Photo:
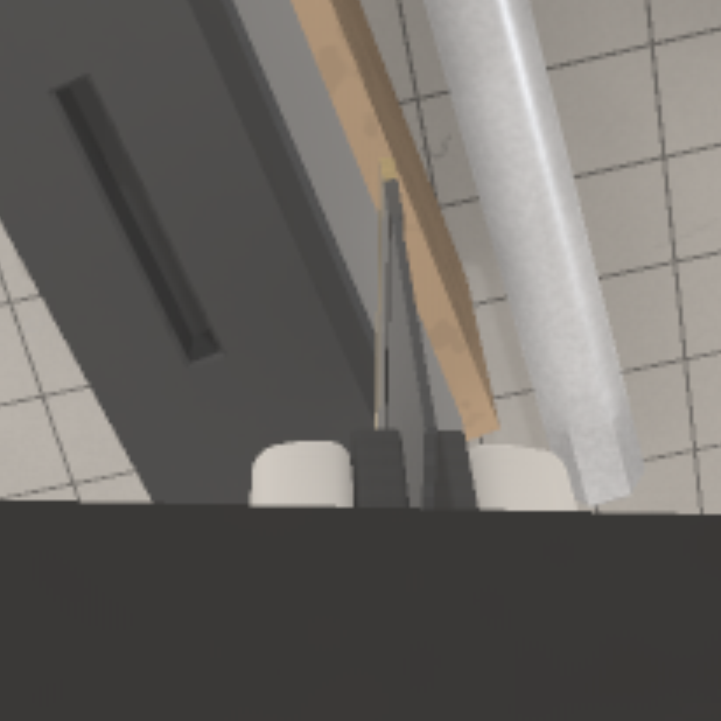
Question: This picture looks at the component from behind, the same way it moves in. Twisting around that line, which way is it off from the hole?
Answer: Clockwise.
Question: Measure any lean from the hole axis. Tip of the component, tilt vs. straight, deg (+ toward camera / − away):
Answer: -4°
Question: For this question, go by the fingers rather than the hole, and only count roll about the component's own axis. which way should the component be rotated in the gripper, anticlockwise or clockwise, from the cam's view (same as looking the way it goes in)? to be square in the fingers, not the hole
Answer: clockwise
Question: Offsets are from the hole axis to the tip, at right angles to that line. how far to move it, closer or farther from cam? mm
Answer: closer, 3.0 mm
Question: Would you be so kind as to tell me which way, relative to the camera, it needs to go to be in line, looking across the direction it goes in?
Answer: Toward the camera
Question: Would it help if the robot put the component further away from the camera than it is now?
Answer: No
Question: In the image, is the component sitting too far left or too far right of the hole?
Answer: Right
